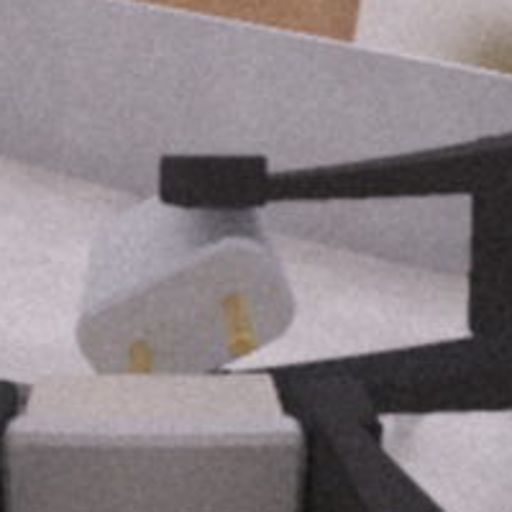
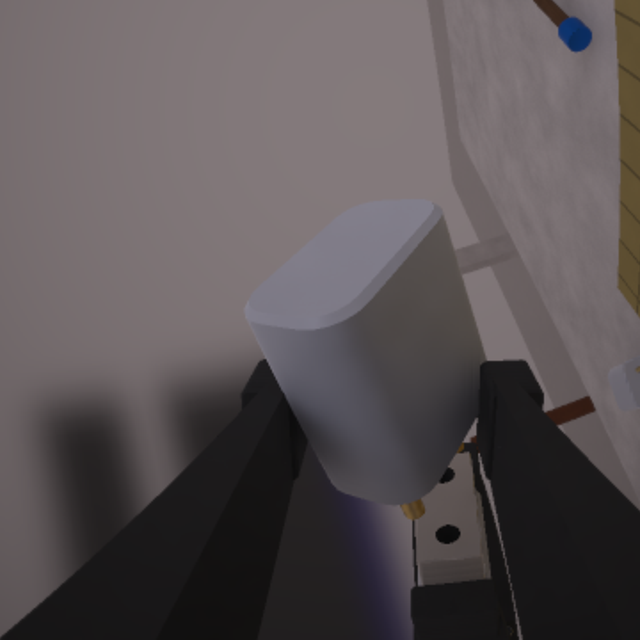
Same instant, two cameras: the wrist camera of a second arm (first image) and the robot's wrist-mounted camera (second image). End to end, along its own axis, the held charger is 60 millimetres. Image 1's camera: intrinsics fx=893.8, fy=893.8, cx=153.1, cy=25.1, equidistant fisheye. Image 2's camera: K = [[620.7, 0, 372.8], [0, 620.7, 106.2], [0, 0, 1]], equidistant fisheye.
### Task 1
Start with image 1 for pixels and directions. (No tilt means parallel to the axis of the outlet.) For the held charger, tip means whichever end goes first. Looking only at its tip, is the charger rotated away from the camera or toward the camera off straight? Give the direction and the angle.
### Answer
Away from the camera, 9°
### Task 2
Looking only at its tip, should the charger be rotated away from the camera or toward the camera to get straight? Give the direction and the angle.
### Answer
Toward the camera, 9°
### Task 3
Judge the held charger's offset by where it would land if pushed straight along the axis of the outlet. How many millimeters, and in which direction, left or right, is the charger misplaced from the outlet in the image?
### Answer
5.9 mm, right
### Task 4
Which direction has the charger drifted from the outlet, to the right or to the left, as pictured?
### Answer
It has drifted to the right.
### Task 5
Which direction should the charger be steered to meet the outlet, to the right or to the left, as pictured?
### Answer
It should be steered to the left.
